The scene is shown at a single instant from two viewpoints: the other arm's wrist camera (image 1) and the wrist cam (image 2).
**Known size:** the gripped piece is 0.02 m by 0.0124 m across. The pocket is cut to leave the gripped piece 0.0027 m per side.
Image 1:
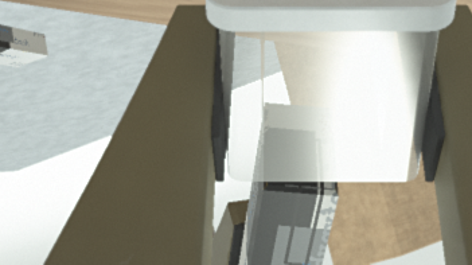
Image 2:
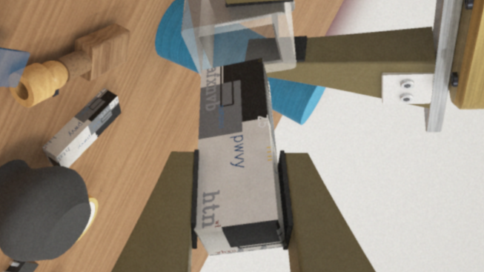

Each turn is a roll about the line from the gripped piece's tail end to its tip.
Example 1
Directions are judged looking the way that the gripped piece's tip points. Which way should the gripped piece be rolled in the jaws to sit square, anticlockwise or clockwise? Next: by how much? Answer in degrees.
15 deg clockwise
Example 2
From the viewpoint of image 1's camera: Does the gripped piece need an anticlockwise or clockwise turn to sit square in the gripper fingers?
anticlockwise
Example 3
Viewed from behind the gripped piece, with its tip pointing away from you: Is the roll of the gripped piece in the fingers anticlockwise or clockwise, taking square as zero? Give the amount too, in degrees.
15 deg anticlockwise
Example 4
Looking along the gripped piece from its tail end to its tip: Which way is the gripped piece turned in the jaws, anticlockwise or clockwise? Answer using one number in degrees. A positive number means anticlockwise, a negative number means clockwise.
15
